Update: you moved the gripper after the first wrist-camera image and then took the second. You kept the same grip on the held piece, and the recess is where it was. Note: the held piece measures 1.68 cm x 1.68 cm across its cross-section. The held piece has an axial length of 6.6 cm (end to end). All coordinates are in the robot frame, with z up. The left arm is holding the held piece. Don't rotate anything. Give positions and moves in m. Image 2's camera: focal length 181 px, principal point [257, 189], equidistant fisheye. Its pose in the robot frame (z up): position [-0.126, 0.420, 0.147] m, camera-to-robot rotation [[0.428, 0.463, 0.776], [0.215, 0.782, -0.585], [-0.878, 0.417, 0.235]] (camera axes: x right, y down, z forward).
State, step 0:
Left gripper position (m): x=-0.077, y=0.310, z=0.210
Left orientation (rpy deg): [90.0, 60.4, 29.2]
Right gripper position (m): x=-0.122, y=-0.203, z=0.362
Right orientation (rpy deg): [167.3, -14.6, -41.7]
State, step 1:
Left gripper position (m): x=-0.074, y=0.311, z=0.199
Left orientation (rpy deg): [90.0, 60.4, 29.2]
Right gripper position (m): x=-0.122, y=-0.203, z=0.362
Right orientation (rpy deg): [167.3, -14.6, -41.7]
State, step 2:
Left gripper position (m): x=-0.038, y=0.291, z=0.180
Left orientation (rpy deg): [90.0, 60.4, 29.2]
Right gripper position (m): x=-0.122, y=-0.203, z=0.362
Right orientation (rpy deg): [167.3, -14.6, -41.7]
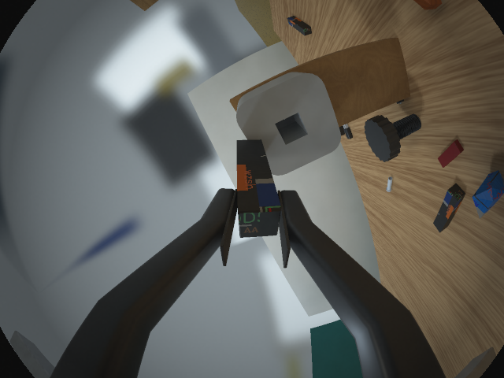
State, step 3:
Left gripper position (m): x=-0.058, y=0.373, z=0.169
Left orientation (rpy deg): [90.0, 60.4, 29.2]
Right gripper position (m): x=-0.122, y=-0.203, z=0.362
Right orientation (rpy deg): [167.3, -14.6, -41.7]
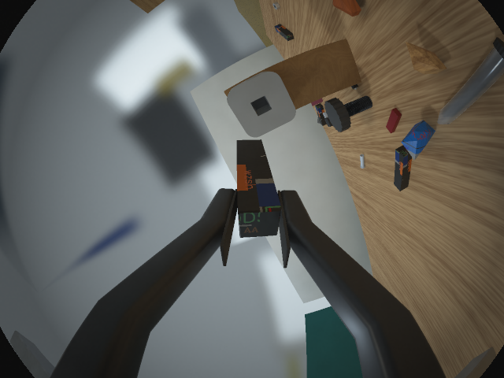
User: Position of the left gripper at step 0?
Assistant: x=-0.077, y=0.310, z=0.210
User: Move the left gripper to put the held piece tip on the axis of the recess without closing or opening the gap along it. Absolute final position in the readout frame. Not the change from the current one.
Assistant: x=-0.062, y=0.372, z=0.147
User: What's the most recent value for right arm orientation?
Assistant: [167.3, -14.6, -41.7]
